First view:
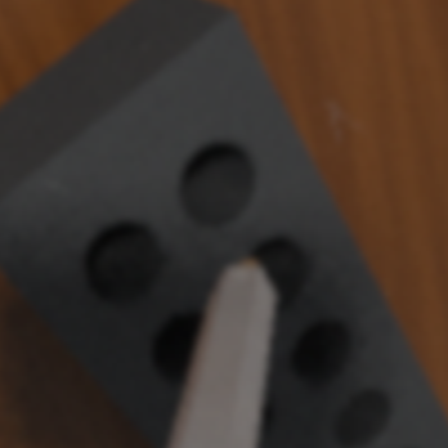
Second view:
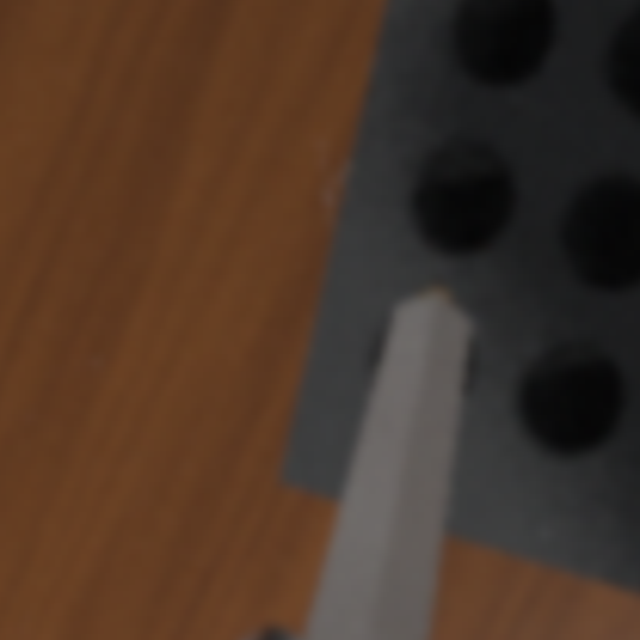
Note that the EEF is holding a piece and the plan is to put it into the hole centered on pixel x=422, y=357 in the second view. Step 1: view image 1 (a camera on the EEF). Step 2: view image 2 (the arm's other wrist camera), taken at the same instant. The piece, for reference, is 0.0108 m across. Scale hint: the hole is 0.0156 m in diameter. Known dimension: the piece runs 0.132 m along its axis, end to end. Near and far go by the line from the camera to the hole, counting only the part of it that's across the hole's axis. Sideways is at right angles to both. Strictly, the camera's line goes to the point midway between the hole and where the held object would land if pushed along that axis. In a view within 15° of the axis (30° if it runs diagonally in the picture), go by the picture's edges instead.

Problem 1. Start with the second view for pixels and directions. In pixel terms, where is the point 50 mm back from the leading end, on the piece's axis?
(410, 428)

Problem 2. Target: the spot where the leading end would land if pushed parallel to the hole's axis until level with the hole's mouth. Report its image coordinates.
(466, 297)

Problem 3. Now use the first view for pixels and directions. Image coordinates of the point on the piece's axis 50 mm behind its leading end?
(229, 363)

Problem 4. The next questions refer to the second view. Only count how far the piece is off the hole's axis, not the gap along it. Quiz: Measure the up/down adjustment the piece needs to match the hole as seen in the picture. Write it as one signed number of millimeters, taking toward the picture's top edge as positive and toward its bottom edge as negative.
-10 mm

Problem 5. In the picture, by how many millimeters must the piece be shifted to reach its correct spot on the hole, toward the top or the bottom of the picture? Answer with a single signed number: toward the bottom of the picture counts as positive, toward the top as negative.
+10 mm

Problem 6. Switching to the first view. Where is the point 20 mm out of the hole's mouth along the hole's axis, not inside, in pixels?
(270, 221)

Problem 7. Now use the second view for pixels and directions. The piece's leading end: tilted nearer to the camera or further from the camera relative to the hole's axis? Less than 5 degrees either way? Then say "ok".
further

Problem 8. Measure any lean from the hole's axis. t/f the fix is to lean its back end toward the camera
false

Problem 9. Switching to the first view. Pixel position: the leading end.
(251, 259)

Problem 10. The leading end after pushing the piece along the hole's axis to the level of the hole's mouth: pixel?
(228, 241)

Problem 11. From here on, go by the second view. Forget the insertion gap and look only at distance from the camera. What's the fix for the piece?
Move it away from the camera.

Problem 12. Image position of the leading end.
(439, 288)

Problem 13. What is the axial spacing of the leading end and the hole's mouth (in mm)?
10 mm

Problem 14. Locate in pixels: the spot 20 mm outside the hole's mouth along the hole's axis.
(361, 344)

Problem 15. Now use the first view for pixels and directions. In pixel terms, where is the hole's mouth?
(221, 187)
